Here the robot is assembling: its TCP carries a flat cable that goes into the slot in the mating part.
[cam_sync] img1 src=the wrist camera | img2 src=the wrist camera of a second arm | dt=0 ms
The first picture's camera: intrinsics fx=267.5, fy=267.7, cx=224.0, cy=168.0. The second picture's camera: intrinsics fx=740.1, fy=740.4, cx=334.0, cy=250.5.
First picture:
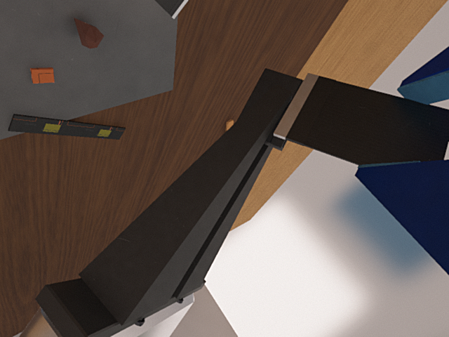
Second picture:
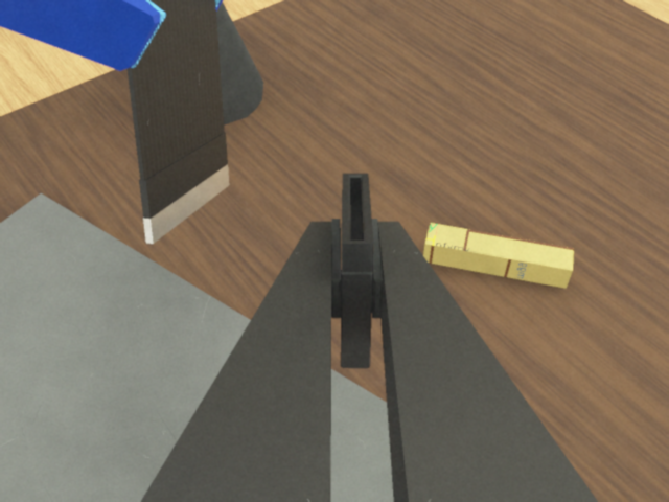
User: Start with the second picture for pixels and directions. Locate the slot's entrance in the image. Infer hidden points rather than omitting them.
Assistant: [356, 204]
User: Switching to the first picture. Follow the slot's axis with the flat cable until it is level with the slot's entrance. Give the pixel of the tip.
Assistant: [287, 101]
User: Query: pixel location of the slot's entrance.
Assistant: [297, 117]
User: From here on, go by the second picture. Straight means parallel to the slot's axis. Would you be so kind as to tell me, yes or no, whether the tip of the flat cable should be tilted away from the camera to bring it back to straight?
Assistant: Yes
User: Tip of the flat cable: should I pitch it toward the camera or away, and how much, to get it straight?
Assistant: Away, 2°
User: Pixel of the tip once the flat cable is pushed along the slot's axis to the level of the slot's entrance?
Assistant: [192, 219]
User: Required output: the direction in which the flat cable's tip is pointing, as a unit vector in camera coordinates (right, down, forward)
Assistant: [0.01, 0.92, 0.40]
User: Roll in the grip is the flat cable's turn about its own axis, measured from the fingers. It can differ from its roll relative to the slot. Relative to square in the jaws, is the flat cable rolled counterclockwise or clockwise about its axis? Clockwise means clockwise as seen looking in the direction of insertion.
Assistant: Clockwise
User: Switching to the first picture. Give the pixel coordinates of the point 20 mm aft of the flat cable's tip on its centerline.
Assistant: [352, 121]
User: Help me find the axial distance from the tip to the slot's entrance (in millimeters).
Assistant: 1.5
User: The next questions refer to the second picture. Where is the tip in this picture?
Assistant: [191, 211]
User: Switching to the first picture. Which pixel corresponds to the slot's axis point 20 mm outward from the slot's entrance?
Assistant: [343, 134]
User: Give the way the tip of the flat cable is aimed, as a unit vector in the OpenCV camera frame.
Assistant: [-0.86, -0.37, 0.36]
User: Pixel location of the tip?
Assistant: [291, 102]
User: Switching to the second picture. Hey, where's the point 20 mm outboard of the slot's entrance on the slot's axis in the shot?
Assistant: [358, 92]
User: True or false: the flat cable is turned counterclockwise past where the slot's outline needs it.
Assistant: False
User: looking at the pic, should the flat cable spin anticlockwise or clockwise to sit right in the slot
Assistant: anticlockwise
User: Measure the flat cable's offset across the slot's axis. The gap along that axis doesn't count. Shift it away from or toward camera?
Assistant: Away
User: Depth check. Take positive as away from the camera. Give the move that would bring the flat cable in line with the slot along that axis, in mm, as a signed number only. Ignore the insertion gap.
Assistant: +4.4
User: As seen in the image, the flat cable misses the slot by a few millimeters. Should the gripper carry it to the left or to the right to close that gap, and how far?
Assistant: To the right, 28.3 mm
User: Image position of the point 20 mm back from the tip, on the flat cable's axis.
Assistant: [181, 91]
